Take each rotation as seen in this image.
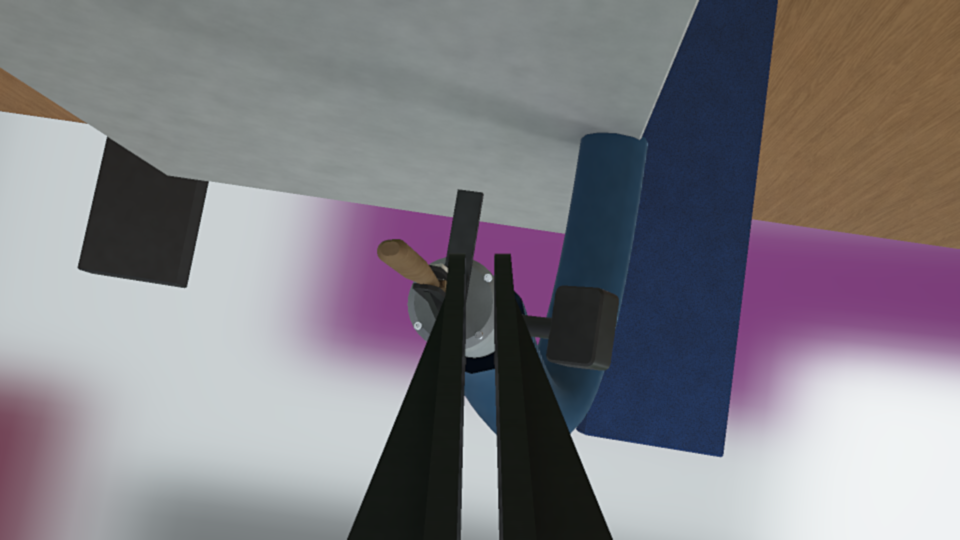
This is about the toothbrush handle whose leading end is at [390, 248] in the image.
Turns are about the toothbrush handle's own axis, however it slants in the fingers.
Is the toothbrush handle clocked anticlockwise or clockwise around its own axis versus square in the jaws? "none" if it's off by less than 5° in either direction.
Anticlockwise
